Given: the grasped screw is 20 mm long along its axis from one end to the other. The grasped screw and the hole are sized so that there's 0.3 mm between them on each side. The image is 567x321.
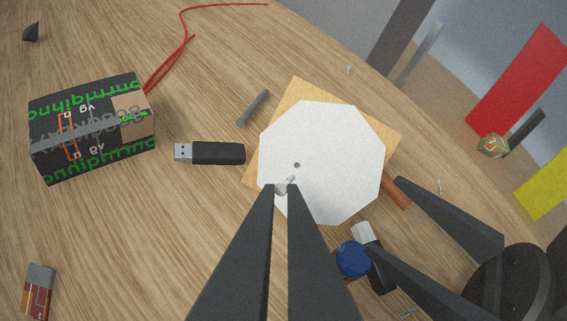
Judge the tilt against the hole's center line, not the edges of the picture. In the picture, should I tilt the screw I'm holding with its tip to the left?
Yes
